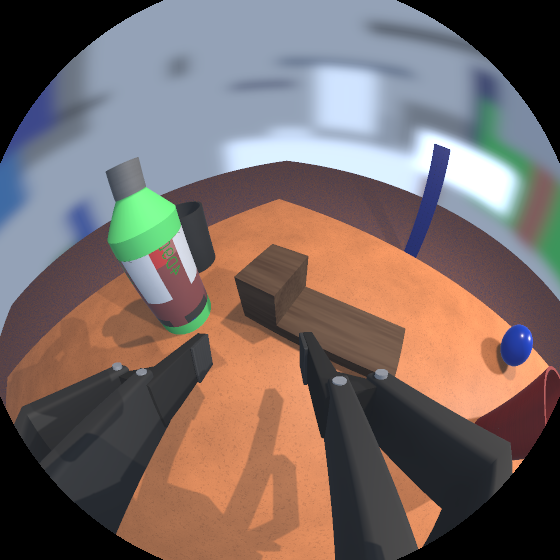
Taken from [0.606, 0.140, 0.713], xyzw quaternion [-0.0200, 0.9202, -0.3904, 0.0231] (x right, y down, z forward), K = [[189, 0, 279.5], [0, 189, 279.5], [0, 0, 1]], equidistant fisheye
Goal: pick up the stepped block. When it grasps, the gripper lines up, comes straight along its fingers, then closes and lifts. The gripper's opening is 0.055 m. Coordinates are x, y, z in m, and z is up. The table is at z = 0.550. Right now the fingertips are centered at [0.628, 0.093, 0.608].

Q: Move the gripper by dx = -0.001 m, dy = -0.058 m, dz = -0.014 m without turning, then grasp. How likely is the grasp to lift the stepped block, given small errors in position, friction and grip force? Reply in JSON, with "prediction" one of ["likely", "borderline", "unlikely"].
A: {"prediction": "unlikely"}

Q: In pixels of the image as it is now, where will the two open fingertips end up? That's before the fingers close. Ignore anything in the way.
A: [234, 295] and [298, 293]
